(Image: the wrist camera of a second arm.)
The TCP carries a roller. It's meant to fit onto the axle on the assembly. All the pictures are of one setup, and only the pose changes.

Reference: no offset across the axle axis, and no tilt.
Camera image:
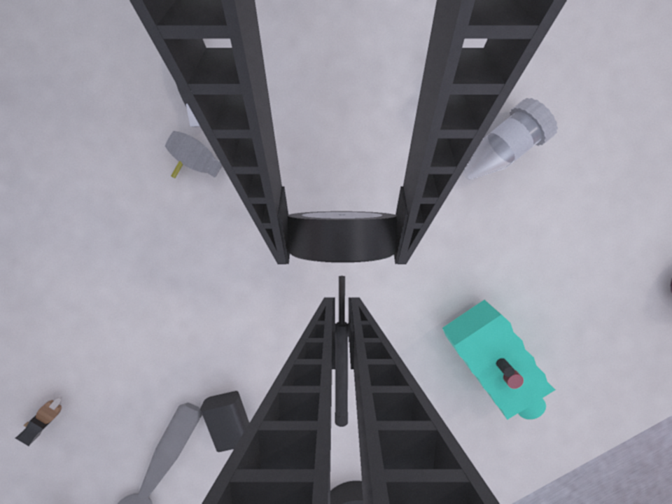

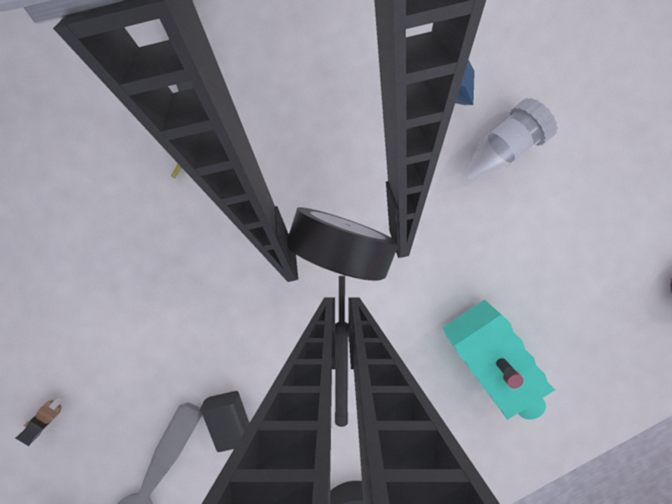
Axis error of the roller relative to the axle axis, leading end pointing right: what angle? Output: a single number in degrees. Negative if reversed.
-19
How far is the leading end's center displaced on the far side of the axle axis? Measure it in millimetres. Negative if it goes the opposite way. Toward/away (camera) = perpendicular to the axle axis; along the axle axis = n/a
0.8

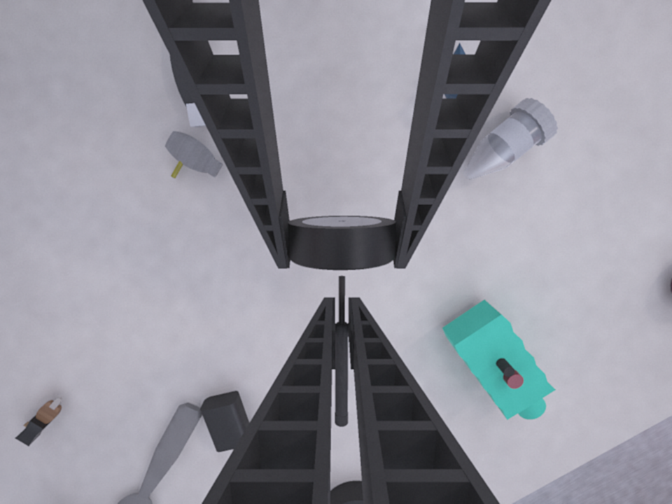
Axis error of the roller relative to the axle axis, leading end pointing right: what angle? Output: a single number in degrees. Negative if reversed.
0
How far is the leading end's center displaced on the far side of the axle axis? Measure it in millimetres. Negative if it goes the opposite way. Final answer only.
1.9

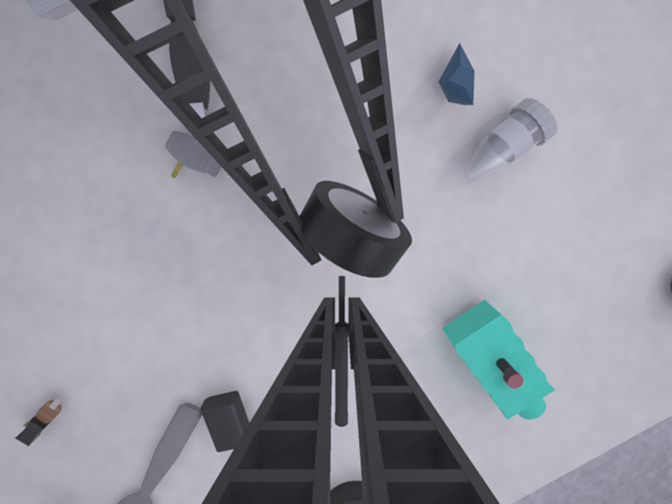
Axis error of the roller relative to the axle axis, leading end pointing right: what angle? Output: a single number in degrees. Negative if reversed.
-29
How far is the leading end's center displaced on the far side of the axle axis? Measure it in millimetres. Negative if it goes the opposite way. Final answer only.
0.5

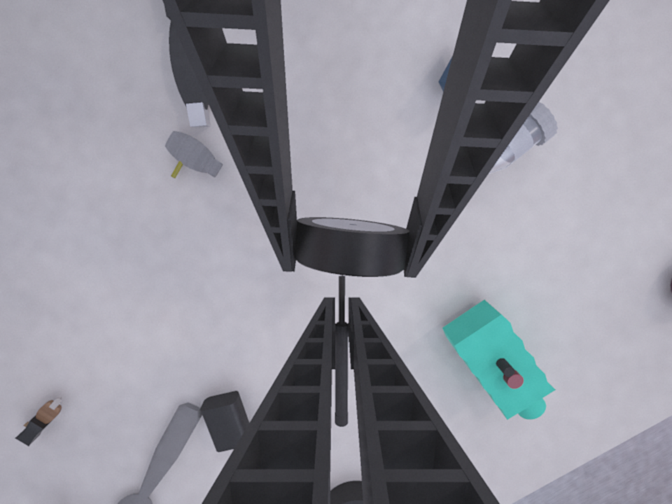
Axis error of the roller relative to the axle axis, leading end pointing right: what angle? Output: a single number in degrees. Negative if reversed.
-5
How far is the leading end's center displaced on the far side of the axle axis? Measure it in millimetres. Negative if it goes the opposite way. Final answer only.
-5.4

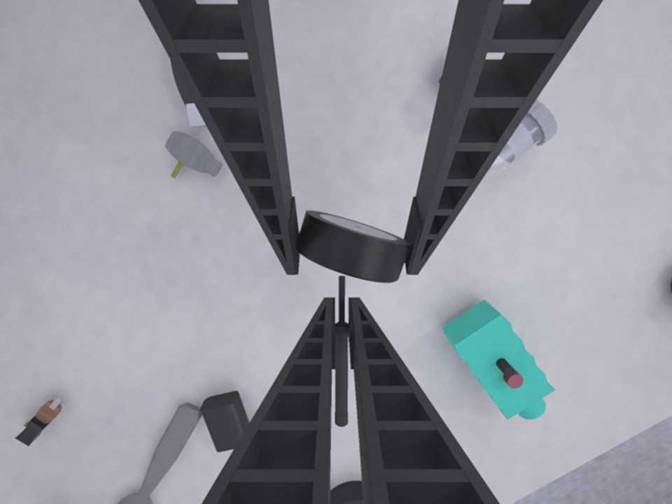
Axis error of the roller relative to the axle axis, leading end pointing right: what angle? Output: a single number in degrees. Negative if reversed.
-17
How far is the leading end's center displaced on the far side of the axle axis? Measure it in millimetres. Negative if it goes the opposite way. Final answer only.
-2.5

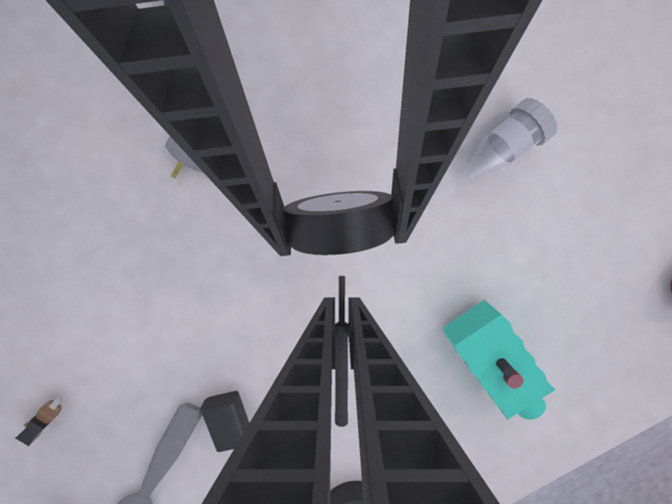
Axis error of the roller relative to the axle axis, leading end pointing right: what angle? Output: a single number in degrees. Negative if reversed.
6
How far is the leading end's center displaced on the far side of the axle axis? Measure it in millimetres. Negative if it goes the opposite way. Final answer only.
2.9
